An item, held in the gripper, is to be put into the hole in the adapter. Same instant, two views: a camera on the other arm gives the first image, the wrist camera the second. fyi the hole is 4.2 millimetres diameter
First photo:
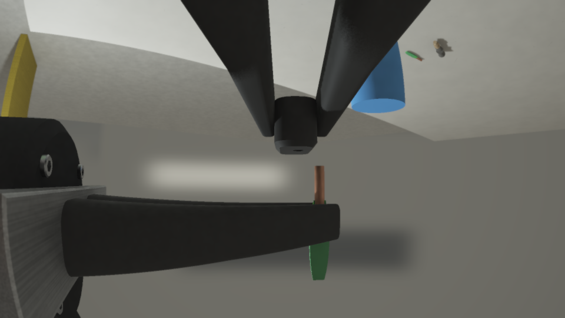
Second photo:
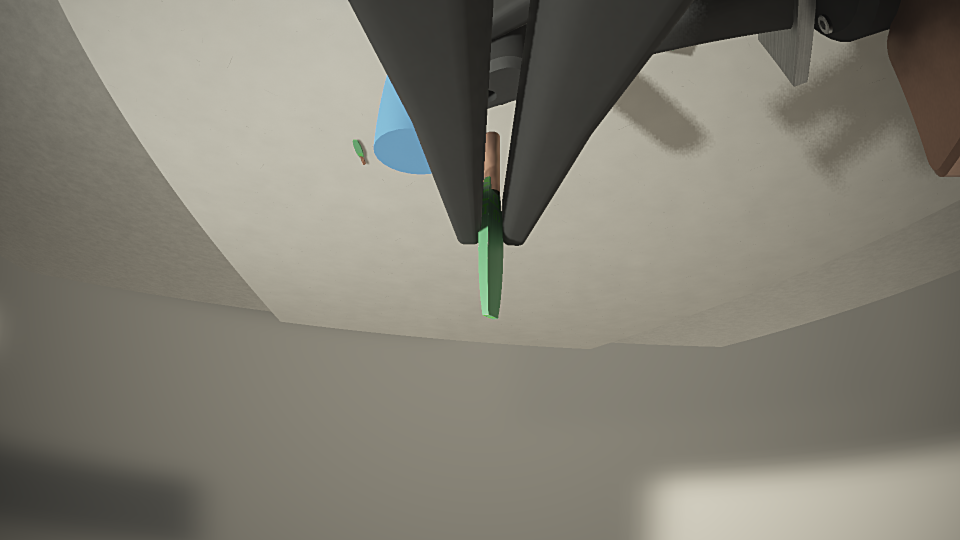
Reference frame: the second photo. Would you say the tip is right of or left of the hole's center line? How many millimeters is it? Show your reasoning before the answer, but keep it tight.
Tip at x=492, y=135, hole at x=487, y=96
Gap along the axis ≈ 5.4 mm
Pushed straight in, it lands at x=492, y=117
Its miss has a component of 4.9 px right
Scale that way ≈ 4.31 px/mm
Offset = 4.9 / 4.31 = 1.1 mm
Answer: 1.1 mm right

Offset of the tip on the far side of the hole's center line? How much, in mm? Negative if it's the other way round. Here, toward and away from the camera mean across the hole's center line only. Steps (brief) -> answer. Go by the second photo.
The second photo: tip at x=492, y=135, hole at x=487, y=96
The first photo: tip at x=319, y=166, hole at x=298, y=150
Let g be the gap along the axis, d the offset away from the second photo's camera, and s the offset to the right in the second photo
s ≈ 1.1 mm
In the second photo it looks 9.4 mm out along the axis: 0.75 g + 0.66 d = 9.4
In the first photo it looks 7.5 mm across the axis (right is positive): 0.86 d + 0.51 s = 7.5
Solving: g = 5.4 mm, d = 8.1 mm
Answer: 8.1

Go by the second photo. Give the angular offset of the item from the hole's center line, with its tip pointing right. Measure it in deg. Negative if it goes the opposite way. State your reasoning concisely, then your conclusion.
Tip at x=492, y=135
30 mm back along its center line: x=491, y=255
If it were straight, that would be at x=491, y=255
The difference has a component of 0.0 px right
At about 4.89 px/mm, that's 0.0 / 4.89 = 0.0 mm
Its back end leans asin(0.0 / 30) = 0° that way
Answer: 0
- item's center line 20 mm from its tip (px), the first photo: x=319, y=220
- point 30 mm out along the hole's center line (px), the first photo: x=298, y=234
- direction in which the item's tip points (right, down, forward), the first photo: [0.00, -0.99, 0.11]
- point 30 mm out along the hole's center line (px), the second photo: x=485, y=214
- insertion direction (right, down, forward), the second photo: [0.01, -0.94, 0.34]
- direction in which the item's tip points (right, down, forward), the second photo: [0.01, -0.94, 0.34]
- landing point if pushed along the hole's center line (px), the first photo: x=319, y=151

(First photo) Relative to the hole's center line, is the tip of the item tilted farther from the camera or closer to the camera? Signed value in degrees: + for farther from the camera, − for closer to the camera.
0

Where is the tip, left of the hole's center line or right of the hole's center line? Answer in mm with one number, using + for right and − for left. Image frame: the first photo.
7.4

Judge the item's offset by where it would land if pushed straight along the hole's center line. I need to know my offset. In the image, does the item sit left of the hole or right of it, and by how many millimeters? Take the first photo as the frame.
Right of it, 7.4 mm
